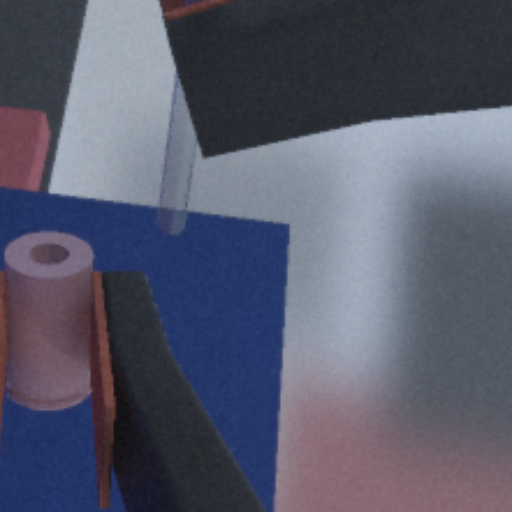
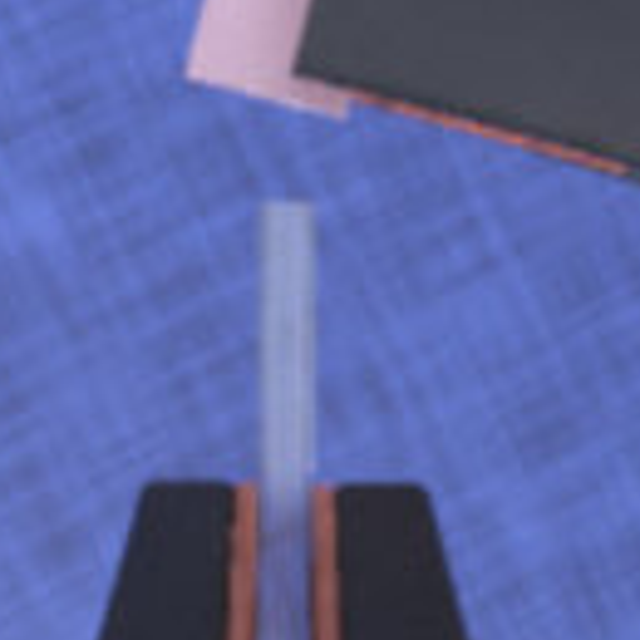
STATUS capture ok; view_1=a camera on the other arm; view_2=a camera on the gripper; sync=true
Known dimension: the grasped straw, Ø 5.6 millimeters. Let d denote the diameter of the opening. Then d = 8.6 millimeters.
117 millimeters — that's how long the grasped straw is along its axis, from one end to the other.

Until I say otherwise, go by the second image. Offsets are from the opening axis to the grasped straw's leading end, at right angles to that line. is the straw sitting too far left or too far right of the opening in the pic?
too far right
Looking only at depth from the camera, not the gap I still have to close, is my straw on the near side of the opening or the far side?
It's on the near side.
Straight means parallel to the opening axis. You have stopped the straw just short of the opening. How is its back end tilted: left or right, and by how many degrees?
Right, 14°
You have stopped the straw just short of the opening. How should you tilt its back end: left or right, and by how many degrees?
Left, 14°
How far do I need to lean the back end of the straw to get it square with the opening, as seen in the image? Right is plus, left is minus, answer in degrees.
-14°
